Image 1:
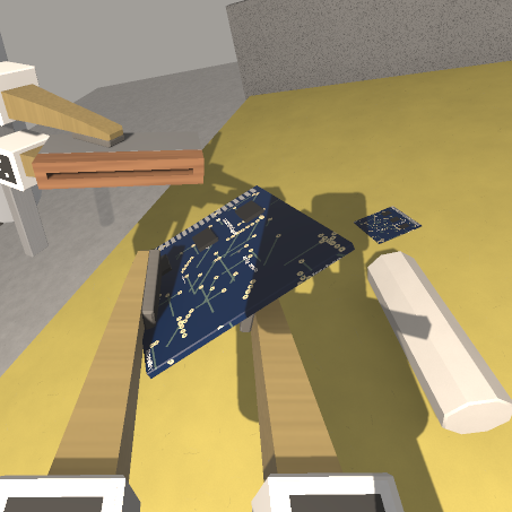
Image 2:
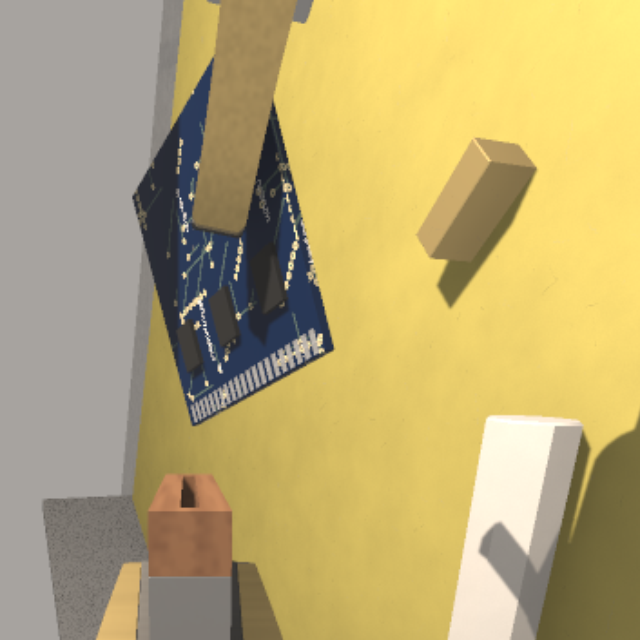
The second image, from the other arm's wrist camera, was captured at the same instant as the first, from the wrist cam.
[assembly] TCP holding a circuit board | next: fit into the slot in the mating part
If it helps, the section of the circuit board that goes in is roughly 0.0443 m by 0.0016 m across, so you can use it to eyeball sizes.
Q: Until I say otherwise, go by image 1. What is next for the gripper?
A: Swing the circuit board's tail end 6.6° left and 15.4° away from the camera, pivoting on its leading end. Twist it 27.5° clockwise, as seen from its tail end. Move the circuit board 22.7 mm left and 9.6 mm toward the camera. Then push it straight in.
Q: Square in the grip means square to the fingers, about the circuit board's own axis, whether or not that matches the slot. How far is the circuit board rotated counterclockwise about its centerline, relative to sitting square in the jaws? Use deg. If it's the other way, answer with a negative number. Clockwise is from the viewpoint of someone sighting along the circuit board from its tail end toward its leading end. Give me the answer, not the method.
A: 30.4
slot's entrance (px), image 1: (121, 173)
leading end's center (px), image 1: (196, 225)
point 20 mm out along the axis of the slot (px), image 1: (115, 207)
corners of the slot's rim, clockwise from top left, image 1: (45, 173), (193, 168), (193, 174), (47, 179)
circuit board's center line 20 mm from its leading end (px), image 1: (212, 250)
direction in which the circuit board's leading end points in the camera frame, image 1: [-0.24, -0.34, 0.91]
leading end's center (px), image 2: (250, 395)
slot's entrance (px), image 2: (189, 487)
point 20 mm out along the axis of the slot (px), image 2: (189, 345)
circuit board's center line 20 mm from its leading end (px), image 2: (222, 284)
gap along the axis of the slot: 14.3 mm
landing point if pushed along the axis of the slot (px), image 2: (248, 475)
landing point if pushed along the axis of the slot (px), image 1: (192, 201)
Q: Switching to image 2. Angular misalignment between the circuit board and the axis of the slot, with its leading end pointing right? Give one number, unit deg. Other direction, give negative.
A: 15.3
